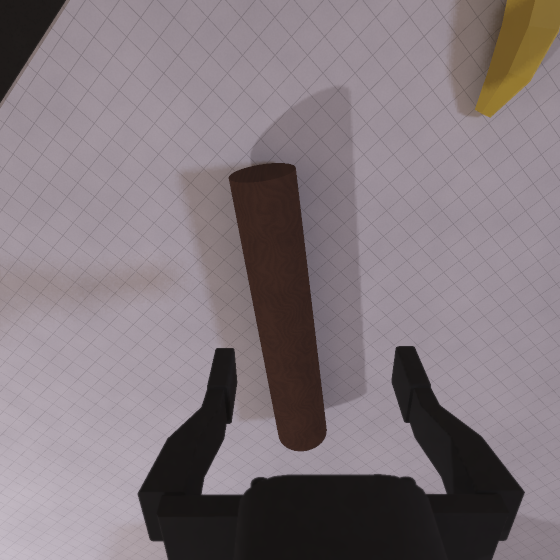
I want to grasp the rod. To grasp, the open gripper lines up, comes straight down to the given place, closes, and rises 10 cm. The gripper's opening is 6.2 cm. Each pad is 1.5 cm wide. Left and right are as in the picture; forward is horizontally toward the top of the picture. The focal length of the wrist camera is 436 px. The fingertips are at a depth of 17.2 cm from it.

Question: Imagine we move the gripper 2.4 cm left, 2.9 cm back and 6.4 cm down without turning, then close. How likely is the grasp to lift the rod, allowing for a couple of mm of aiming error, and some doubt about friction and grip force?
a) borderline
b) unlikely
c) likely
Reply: b
